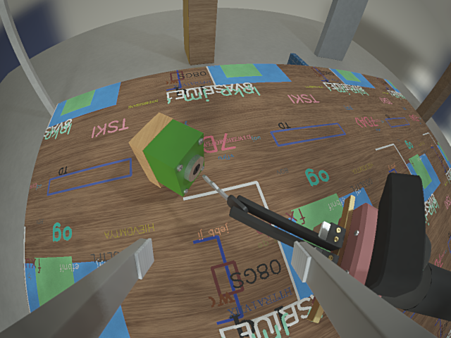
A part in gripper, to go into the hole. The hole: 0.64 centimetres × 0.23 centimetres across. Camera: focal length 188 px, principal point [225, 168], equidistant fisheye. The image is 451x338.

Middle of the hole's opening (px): [196, 169]
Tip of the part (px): [203, 175]
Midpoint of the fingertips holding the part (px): [233, 205]
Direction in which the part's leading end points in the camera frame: [-0.71, -0.61, 0.35]
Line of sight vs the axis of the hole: 71.6 degrees
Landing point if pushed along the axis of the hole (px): [191, 169]
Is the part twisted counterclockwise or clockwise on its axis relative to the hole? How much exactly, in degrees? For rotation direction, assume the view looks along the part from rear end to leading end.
Can't tell exactly from this view: somewhere between 55.0 degrees clockwise and 12.0 degrees counterclockwise. A closer look or another angle would help.
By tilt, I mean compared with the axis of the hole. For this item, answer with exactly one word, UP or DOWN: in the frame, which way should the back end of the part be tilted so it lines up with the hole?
UP
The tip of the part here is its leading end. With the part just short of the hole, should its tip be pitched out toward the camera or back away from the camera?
Out toward the camera
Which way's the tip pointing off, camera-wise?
Away from the camera.
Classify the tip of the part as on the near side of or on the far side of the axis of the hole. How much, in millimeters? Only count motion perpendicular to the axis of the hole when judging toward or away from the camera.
Hard to tell from this view: somewhere between 21.0 mm to the near side and 8.0 mm to the near side. A closer look or another angle would help.
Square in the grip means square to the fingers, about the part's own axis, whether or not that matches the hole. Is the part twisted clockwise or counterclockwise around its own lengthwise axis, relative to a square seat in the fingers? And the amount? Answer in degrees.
Can't tell exactly from this view: somewhere between 33.0 degrees clockwise and 33.0 degrees counterclockwise. A closer look or another angle would help.
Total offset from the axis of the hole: 12.8 mm
